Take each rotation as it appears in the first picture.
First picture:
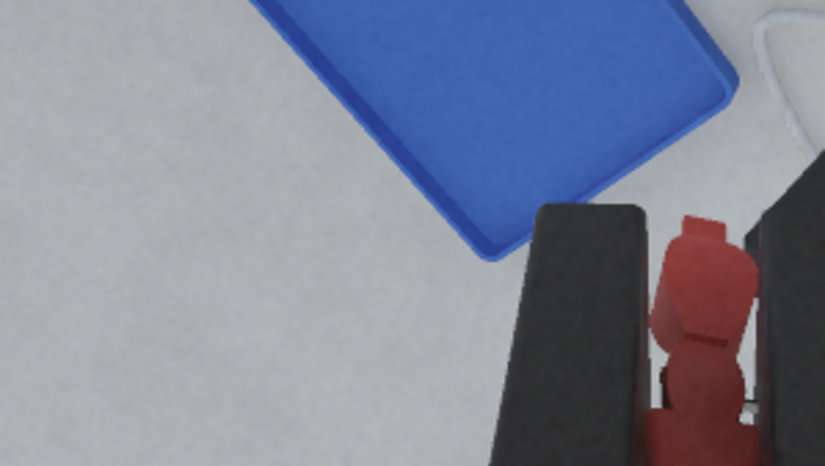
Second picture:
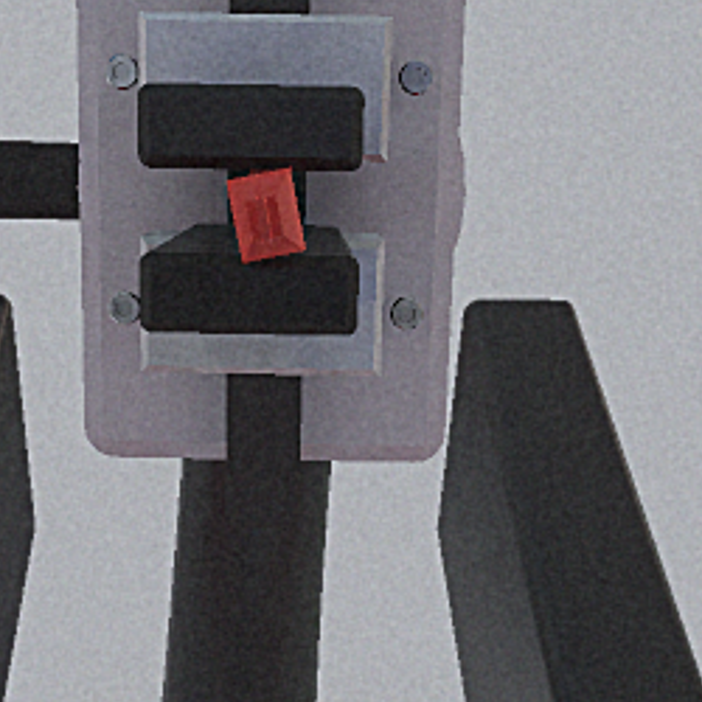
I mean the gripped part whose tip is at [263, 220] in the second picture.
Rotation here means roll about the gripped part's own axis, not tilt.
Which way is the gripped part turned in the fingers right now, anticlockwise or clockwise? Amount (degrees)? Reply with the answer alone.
Clockwise, 12°
